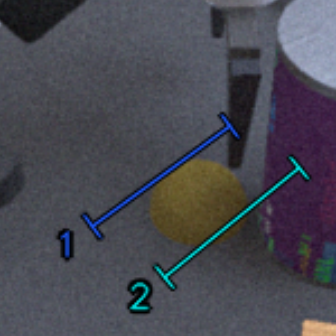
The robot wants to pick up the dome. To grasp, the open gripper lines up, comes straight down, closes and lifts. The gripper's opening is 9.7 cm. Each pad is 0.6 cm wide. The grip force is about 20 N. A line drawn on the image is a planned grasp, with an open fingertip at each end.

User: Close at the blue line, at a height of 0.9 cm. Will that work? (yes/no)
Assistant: no
